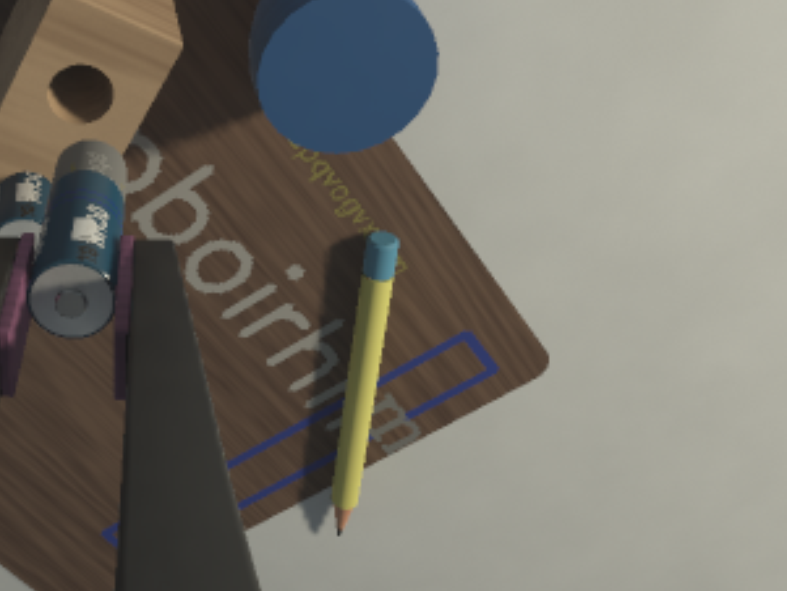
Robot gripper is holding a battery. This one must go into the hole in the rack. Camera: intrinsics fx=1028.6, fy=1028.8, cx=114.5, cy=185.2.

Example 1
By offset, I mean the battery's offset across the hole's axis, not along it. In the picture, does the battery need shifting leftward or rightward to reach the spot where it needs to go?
It needs shifting leftward.
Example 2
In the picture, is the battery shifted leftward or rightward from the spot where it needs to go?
It's shifted rightward.
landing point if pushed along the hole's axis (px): (88, 98)
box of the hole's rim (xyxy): [47, 64, 113, 124]
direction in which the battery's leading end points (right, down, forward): [0.04, -0.41, 0.91]
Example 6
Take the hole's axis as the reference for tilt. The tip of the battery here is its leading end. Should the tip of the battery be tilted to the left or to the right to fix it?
The tip should be tilted to the left.
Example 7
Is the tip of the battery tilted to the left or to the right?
The tip is tilted to the right.
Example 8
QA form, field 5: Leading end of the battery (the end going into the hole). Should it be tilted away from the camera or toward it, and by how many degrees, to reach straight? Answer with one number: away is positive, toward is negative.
-7°
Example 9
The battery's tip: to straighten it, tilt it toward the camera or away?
Toward, by 7°.
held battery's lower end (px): (91, 172)
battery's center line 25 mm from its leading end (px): (82, 228)
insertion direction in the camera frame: [-0.04, -0.52, 0.85]
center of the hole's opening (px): (80, 94)
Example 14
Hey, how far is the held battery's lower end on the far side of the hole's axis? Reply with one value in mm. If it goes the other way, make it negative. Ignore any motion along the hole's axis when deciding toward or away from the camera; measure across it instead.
0.9
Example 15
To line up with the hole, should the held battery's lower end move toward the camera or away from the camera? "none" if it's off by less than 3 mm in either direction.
none
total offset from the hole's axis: 2.0 mm
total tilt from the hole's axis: 9°
